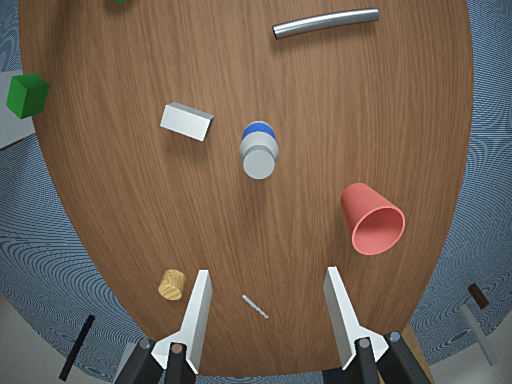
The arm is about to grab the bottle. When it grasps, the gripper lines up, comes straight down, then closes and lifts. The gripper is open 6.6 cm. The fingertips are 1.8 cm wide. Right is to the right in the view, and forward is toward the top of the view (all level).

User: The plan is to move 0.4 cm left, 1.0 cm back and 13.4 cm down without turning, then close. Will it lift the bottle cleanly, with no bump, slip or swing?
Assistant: No.

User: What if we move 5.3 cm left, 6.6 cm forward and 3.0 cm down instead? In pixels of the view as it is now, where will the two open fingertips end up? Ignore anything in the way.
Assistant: (124, 156) and (232, 149)

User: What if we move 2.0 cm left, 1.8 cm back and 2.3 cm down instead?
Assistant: (191, 271) and (285, 272)

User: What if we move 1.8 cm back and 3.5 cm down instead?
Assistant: (220, 261) and (310, 260)

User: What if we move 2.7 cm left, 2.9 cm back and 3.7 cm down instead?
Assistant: (188, 268) and (273, 269)

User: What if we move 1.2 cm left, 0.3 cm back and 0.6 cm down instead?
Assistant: (193, 275) and (303, 275)

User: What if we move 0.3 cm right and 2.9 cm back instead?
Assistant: (221, 310) and (321, 307)

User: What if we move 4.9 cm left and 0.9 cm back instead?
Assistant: (139, 283) and (240, 290)

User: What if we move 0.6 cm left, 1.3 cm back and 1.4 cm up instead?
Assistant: (200, 312) and (316, 311)
